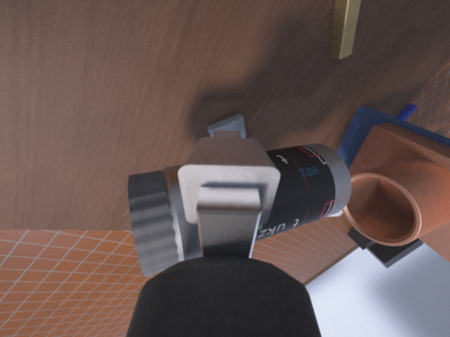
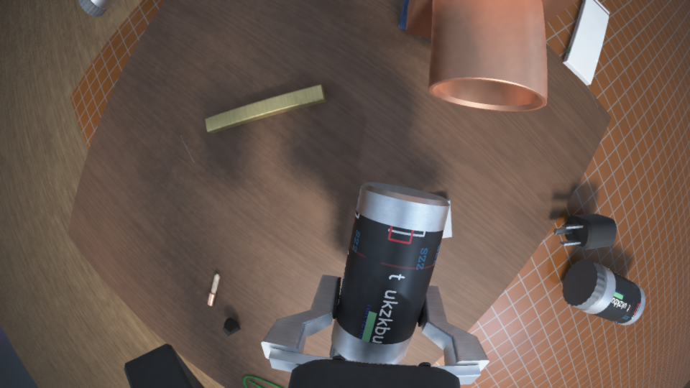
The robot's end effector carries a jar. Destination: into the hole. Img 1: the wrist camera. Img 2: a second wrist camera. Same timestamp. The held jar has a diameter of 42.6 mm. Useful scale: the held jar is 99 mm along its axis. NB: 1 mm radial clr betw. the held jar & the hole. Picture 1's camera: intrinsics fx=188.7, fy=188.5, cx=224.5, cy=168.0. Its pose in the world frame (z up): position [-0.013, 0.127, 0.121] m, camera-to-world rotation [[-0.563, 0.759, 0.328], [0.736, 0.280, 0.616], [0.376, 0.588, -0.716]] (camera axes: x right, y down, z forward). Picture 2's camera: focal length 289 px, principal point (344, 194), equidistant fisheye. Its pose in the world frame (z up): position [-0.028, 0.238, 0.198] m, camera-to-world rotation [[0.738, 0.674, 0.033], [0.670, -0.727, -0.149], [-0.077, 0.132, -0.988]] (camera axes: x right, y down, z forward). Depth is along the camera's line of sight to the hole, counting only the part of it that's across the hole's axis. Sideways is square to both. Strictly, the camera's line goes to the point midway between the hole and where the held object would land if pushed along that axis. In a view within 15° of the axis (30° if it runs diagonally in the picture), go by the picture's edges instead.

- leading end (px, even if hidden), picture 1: (318, 178)
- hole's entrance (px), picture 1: (372, 208)
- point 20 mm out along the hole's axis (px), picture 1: (351, 216)
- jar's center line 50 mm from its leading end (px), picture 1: (244, 197)
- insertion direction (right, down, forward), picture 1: [0.93, -0.22, 0.30]
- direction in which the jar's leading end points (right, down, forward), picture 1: [0.92, -0.17, 0.35]
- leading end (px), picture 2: (406, 190)
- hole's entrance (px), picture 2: (487, 97)
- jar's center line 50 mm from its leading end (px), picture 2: (384, 287)
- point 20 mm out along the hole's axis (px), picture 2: (484, 143)
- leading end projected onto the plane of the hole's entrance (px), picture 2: (416, 93)
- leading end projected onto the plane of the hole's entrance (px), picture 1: (371, 162)
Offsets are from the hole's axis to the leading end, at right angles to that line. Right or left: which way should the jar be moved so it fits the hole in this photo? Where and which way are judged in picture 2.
right
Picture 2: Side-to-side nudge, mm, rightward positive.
32 mm
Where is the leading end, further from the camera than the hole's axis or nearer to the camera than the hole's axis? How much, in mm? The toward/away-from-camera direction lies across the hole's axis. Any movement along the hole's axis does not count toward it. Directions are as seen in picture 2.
further, 8 mm
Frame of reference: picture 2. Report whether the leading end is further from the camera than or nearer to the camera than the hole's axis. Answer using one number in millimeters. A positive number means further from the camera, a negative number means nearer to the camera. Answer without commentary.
+8
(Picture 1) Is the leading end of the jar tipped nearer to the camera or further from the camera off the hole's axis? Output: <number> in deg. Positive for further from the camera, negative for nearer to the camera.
+3.7
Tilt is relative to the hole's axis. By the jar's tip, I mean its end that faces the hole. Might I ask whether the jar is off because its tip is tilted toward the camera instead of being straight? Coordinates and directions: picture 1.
No
